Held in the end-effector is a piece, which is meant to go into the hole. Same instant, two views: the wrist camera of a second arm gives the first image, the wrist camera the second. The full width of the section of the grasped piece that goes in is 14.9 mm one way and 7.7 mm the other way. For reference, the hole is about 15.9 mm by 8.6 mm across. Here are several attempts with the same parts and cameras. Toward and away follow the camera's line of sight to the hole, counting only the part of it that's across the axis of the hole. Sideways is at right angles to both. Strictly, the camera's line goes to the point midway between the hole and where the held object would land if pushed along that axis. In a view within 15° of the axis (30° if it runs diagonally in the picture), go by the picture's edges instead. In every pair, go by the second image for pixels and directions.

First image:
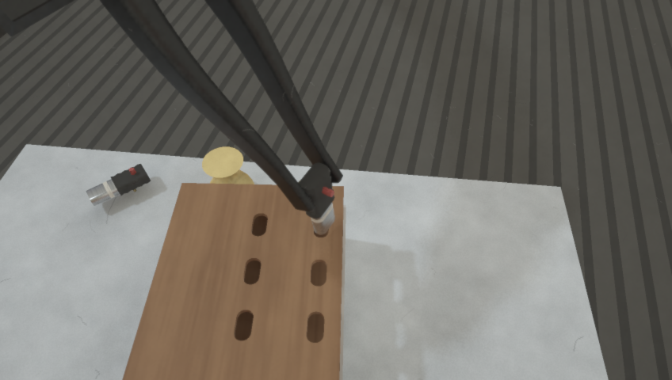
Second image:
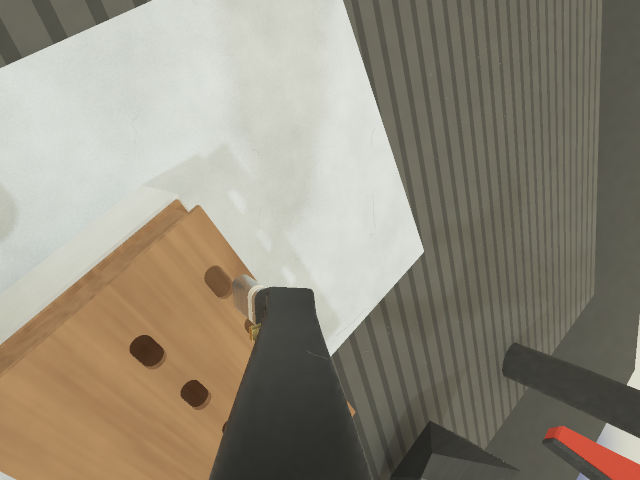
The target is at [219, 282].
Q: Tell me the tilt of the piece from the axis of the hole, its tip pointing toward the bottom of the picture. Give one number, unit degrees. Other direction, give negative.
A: -5
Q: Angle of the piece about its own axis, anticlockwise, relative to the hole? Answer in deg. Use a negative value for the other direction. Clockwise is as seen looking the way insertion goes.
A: -31
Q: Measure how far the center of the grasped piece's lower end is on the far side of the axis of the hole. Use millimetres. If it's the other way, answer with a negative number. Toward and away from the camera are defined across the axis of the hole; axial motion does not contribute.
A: 5.1
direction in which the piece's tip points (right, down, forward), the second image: [-0.60, -0.26, 0.76]

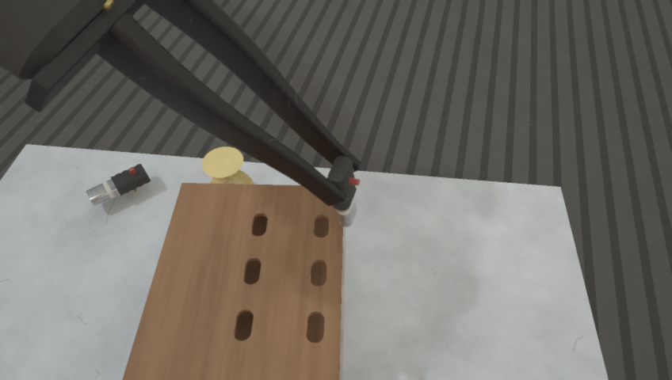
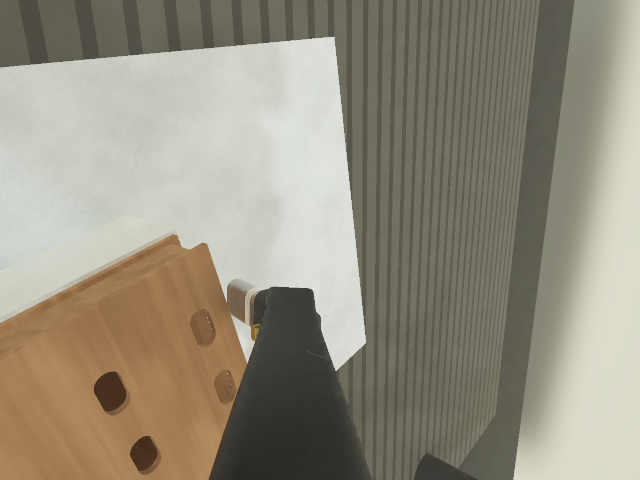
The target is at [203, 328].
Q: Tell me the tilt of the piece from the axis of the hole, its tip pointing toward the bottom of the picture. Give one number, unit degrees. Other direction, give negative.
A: -6
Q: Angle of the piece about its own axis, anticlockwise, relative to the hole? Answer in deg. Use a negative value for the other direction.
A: -18
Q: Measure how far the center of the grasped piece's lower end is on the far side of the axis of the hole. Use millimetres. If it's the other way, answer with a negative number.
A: 5.3
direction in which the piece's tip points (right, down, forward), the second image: [-0.67, -0.22, 0.71]

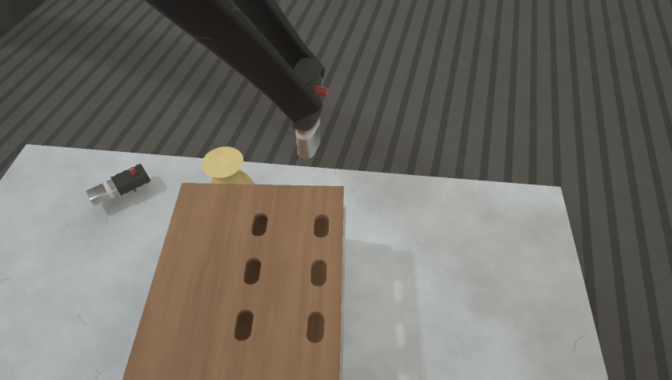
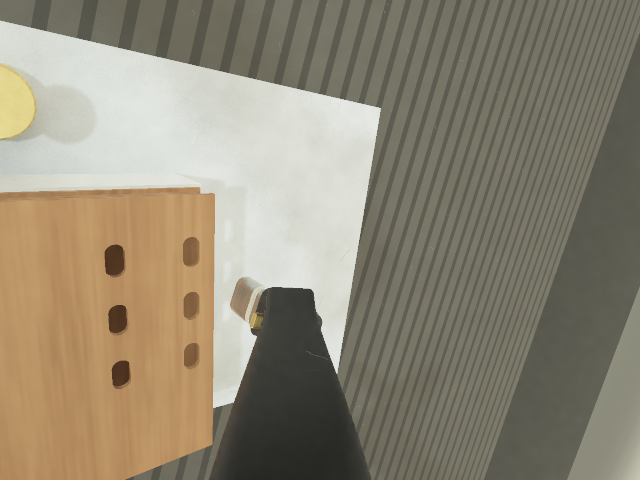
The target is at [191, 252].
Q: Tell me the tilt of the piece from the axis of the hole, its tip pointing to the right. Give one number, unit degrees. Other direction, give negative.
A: -1
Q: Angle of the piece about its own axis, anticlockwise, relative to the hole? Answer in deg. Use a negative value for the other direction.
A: -18
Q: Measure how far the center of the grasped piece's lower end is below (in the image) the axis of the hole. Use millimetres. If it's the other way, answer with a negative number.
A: -2.4
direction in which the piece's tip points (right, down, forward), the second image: [-0.60, -0.24, 0.76]

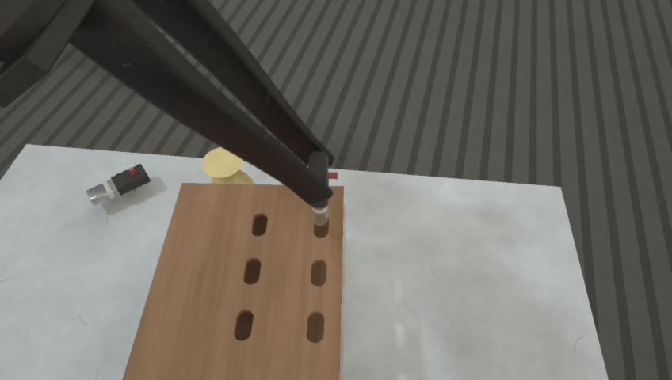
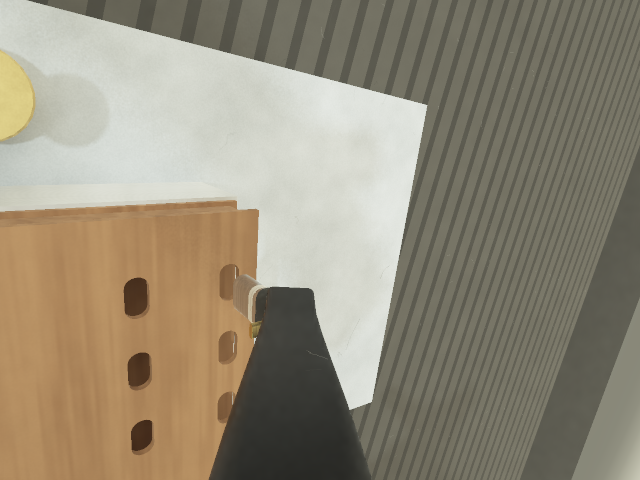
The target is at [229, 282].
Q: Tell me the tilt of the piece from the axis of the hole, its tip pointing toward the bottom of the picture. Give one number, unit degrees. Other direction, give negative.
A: 0
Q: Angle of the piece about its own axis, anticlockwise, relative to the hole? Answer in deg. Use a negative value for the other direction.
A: 0
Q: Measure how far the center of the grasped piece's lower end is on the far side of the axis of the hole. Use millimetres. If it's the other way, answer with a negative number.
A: 0.0
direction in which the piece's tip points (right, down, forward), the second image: [-0.60, -0.26, 0.76]

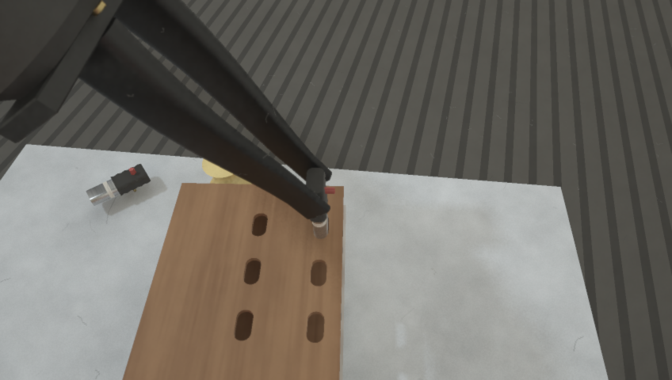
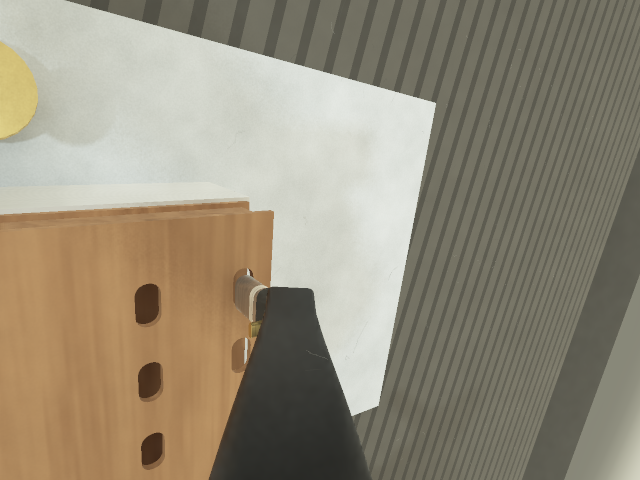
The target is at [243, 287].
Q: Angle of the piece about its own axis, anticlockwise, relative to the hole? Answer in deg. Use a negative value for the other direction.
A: 0
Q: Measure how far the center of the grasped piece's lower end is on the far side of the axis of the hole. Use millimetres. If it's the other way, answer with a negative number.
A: 1.4
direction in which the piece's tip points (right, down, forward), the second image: [-0.57, -0.25, 0.78]
